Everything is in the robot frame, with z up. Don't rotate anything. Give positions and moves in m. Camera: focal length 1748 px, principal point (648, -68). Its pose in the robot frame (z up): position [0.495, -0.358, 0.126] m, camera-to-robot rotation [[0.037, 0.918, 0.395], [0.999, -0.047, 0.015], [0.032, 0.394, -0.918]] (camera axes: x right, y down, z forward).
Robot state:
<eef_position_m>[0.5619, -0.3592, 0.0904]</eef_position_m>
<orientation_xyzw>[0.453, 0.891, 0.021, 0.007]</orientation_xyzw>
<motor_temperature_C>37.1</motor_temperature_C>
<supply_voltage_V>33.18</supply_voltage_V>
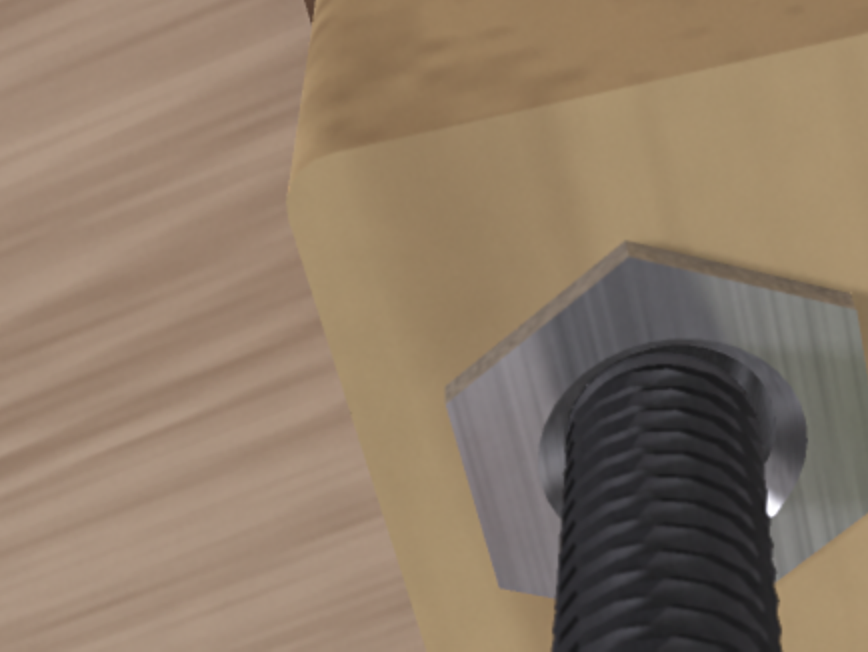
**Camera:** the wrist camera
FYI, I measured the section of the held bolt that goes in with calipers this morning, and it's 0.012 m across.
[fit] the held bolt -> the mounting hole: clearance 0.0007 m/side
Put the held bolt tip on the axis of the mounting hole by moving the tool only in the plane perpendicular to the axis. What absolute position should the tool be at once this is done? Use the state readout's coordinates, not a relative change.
[0.5643, -0.3586, 0.0904]
